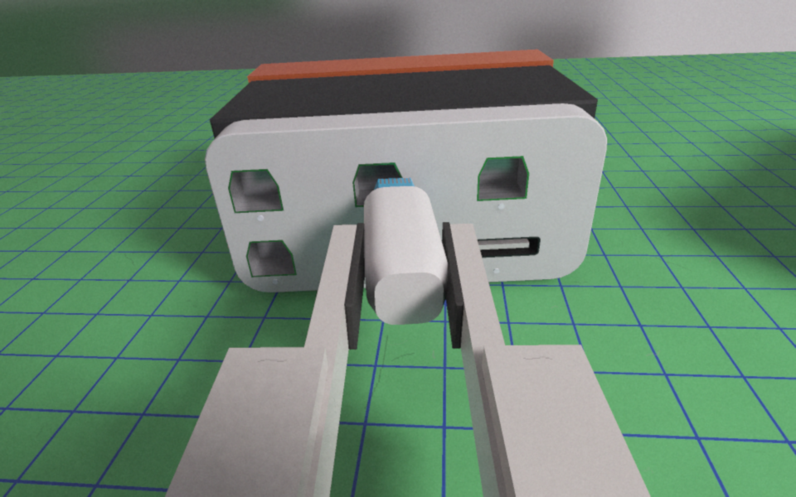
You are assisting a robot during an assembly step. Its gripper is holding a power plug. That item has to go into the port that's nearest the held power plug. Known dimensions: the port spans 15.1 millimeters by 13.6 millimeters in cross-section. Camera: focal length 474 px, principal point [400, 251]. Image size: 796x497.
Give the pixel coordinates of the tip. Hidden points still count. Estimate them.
[394, 197]
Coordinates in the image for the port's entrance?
[378, 185]
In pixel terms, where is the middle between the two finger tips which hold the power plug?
[403, 242]
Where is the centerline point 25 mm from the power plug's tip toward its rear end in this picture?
[400, 237]
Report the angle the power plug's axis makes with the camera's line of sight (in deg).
26
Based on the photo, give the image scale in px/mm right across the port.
3.1
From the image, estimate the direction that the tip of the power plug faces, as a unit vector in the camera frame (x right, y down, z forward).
[-0.07, -0.53, 0.84]
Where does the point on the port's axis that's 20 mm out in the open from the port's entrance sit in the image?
[376, 214]
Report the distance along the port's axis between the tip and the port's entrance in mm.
2.8 mm
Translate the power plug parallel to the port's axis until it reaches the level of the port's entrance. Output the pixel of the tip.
[394, 193]
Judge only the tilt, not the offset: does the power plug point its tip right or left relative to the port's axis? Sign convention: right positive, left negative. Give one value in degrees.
-3
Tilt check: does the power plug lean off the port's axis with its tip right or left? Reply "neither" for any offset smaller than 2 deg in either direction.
Left
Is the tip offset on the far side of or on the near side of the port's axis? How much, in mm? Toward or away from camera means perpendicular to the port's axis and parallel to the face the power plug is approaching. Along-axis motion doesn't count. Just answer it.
2.7 mm to the far side
